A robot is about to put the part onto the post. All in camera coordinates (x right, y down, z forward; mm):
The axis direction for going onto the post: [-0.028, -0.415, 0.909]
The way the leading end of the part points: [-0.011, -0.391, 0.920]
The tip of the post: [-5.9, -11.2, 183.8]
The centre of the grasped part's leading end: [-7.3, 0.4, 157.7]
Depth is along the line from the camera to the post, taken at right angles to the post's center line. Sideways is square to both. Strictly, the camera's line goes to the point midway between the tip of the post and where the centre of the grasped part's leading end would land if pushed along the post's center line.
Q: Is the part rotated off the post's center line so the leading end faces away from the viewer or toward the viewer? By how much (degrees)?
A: Away, 2°
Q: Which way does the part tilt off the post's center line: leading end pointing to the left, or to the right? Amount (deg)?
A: Right, 1°
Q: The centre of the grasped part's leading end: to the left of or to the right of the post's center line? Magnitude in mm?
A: Left, 2.2 mm
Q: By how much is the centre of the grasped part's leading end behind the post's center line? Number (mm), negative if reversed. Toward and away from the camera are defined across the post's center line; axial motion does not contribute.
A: -0.3
